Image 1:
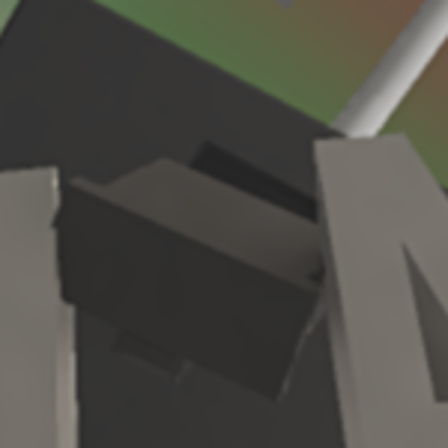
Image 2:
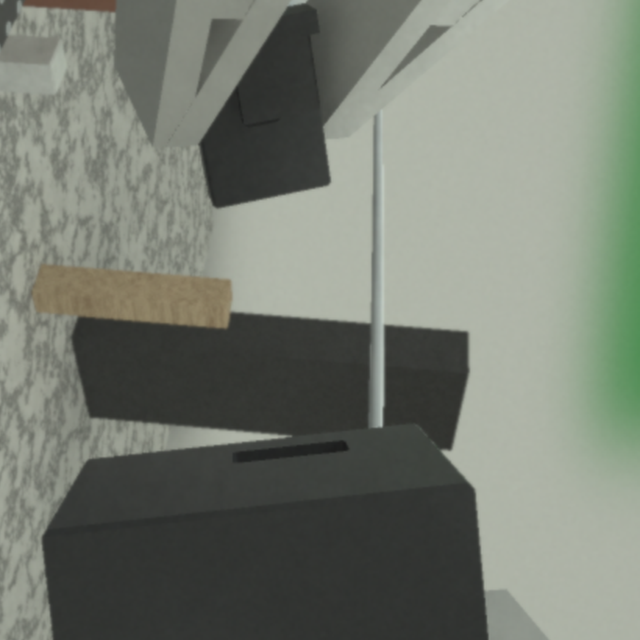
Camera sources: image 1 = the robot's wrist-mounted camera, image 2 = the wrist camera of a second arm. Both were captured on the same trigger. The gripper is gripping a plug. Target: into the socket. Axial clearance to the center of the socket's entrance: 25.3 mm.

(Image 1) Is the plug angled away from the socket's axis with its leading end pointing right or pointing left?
Right

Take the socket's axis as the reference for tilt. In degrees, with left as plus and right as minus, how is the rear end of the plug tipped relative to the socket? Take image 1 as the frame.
+12°

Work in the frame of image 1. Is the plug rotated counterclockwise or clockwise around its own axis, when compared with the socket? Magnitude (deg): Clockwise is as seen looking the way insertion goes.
Counterclockwise, 5°

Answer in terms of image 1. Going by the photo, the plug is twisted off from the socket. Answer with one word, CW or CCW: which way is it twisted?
CCW

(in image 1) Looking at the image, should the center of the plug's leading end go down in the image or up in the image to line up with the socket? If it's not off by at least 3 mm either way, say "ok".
Up

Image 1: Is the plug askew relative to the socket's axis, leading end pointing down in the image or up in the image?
Up

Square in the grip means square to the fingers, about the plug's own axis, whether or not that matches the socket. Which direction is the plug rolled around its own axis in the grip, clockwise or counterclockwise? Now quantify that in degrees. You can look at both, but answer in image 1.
Clockwise, 27°

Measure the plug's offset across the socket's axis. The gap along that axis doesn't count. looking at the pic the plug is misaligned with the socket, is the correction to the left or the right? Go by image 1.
to the right

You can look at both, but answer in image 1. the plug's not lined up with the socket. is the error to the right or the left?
to the left
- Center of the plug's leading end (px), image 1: (240, 236)
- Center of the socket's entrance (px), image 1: (261, 212)
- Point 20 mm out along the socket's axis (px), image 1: (269, 170)
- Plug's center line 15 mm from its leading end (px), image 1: (173, 287)
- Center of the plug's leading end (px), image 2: (269, 191)
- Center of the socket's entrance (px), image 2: (290, 451)
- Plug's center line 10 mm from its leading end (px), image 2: (251, 84)
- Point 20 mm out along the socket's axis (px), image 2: (269, 248)
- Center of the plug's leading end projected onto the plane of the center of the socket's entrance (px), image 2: (296, 461)
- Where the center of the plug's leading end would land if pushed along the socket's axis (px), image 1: (235, 279)
